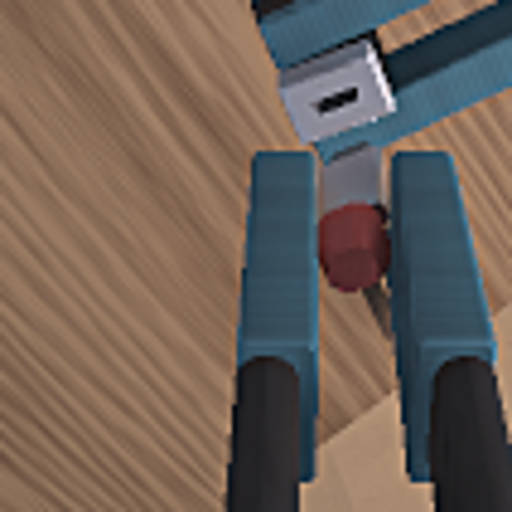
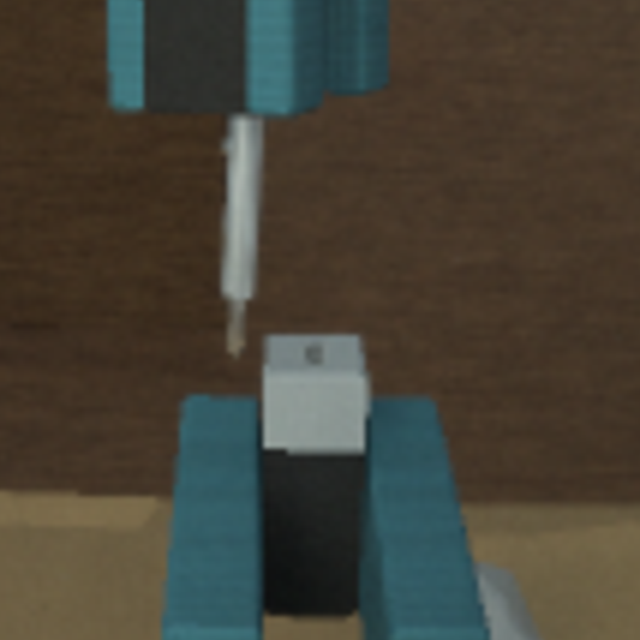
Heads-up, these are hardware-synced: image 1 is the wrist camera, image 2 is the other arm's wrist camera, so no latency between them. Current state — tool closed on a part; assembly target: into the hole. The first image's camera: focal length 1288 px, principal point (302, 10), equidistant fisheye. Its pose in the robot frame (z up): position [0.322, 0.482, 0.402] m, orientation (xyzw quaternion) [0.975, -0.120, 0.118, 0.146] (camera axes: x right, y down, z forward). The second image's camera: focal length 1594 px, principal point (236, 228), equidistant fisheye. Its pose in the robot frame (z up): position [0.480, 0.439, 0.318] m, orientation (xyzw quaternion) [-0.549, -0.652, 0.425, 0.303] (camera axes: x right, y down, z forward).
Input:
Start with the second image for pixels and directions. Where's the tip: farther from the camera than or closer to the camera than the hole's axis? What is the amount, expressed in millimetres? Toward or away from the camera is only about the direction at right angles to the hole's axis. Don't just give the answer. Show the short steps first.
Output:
The second image: tip at (234, 348), hole at (314, 353)
The first image: tip at (350, 150), hole at (335, 101)
Let g be the gap along the axis, d the offset away from the second image's camera, and s the offset to the right in the second image
s ≈ -7.4 mm
In the second image it looks 0.3 mm out along the axis: 0.96 g + 0.28 d + 0.01 s = 0.3
In the first image it looks 1.9 mm across the axis (right is positive): -0.94 d - 0.35 s = 1.9
Solving: g = 0.2 mm, d = 0.7 mm
Answer: farther, 0.7 mm

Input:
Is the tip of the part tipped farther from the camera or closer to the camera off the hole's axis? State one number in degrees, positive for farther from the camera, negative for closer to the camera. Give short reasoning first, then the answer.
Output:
If it were straight, the part would be seen about 74° from end-on
It's seen about 74° from end-on
Its tail end leans 74 - 74 = 0°
Answer: 0

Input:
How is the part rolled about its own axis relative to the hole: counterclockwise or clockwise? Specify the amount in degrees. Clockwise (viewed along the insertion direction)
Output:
counterclockwise, 2°
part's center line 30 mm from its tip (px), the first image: (352, 242)
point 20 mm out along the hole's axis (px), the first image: (337, 161)
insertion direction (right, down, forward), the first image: [0.01, -0.30, 0.95]
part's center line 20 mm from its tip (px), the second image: (246, 133)
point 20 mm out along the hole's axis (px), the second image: (320, 137)
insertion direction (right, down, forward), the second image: [-0.01, 0.98, 0.20]
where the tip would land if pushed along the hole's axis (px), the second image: (234, 349)
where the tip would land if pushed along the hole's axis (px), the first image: (350, 149)

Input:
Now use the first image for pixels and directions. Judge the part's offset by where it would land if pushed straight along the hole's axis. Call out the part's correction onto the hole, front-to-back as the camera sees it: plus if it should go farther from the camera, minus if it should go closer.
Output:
-7.2 mm
